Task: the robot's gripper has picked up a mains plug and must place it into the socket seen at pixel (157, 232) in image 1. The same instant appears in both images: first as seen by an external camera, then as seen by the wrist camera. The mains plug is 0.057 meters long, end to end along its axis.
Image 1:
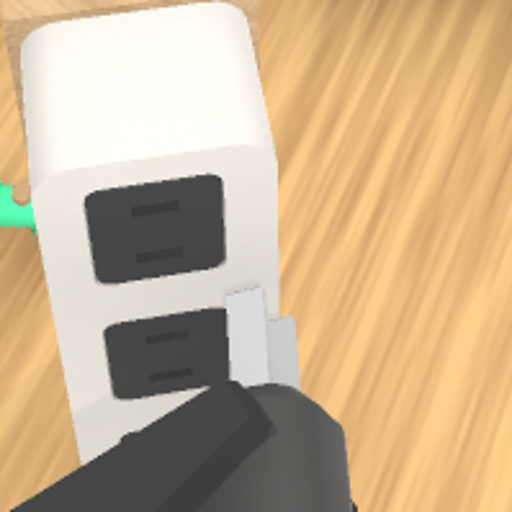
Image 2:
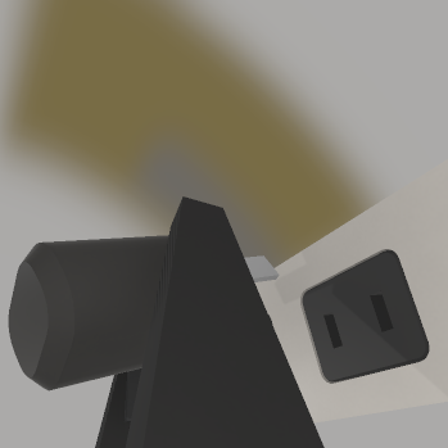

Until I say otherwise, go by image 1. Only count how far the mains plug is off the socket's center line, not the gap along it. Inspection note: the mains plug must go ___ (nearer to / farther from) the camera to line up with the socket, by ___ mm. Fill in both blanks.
Nearer to, 18.6 mm
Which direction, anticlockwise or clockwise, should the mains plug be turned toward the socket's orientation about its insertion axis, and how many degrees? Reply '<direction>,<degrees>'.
clockwise,23
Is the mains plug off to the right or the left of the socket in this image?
The right
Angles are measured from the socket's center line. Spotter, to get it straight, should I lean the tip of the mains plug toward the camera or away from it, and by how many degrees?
Away from the camera, 6°
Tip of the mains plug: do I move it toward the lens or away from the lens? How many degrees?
Away from the lens, 6°
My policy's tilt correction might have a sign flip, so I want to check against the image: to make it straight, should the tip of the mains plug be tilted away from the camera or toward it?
The tip should be tilted away from the camera.
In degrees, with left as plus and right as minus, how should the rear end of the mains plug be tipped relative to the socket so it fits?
-6°
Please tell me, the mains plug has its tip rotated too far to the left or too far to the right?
Too far to the right.
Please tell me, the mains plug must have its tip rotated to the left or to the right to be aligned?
To the left.
